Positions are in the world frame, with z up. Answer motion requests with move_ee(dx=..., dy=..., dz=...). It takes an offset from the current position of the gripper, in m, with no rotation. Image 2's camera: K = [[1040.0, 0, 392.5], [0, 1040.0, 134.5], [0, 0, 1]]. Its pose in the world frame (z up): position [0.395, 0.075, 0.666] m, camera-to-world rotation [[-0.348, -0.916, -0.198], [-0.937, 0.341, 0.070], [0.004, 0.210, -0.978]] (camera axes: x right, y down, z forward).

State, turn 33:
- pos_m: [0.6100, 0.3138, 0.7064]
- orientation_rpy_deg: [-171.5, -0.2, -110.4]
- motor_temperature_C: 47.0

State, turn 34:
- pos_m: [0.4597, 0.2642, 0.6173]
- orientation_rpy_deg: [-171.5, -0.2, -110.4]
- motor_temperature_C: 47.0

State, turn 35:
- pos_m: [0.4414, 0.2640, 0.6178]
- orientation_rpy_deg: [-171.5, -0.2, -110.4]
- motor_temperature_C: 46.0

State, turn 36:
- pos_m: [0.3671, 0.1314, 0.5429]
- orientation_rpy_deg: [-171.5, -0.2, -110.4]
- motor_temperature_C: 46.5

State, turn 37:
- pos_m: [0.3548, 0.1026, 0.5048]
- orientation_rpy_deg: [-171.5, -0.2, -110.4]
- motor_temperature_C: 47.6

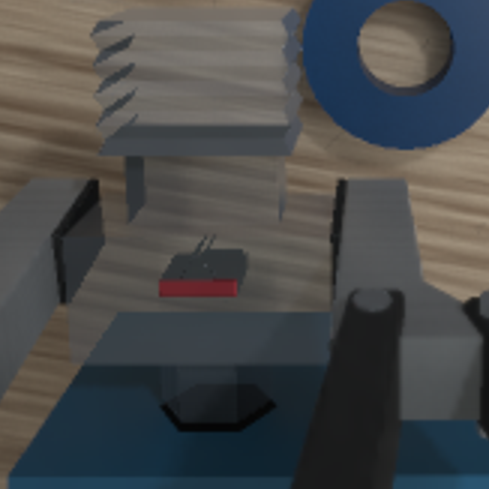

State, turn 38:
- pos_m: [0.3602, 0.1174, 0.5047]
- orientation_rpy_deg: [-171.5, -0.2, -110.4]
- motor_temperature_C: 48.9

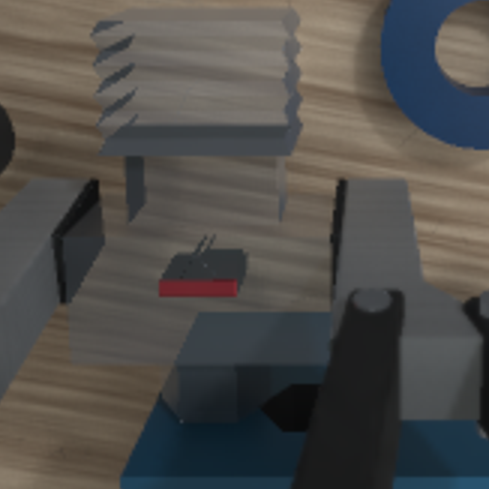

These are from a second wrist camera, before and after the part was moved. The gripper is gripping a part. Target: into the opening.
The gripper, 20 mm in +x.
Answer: move_ee(dx=0.0200, dy=0.0000, dz=0.0000)
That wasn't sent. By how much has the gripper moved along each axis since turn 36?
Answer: [-0.0069, -0.0140, -0.0382]
